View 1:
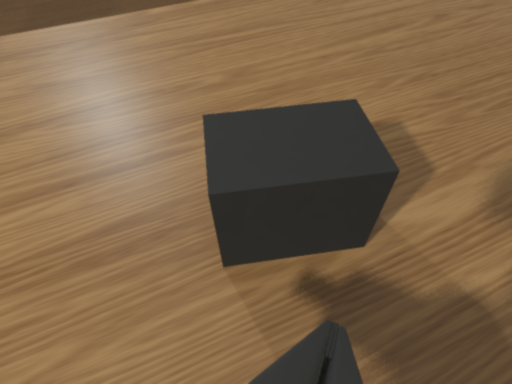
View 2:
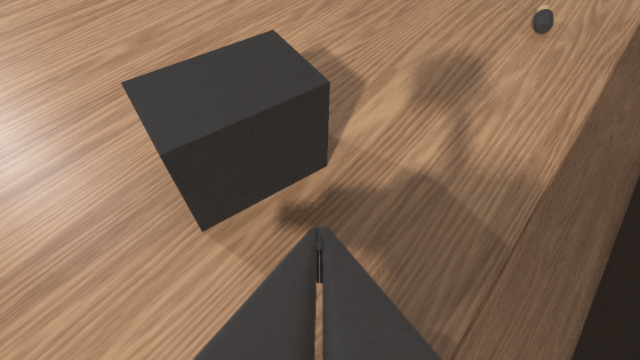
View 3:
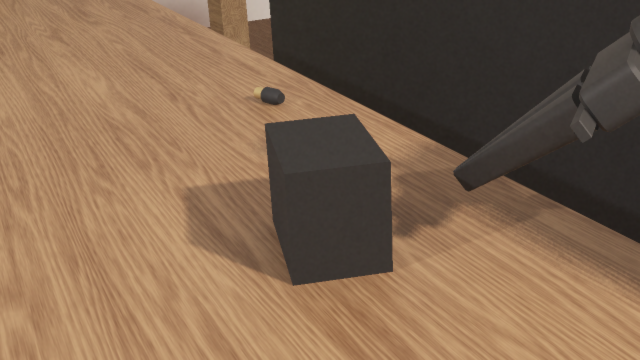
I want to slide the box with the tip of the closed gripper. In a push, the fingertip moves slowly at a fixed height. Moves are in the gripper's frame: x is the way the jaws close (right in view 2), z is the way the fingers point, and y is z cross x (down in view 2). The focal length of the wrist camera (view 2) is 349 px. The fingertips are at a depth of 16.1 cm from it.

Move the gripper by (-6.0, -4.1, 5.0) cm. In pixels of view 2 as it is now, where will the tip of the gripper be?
(215, 137)

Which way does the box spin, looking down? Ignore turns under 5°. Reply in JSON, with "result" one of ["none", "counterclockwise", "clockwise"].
{"result": "clockwise"}

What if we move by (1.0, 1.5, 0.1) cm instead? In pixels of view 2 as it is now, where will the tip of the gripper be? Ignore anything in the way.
(340, 271)

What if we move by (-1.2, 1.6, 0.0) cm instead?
(293, 273)

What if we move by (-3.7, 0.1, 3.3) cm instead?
(252, 217)

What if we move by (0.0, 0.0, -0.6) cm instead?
(319, 247)

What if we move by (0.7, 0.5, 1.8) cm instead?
(333, 236)

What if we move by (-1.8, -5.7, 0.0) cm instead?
(279, 116)

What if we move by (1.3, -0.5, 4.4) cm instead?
(342, 202)
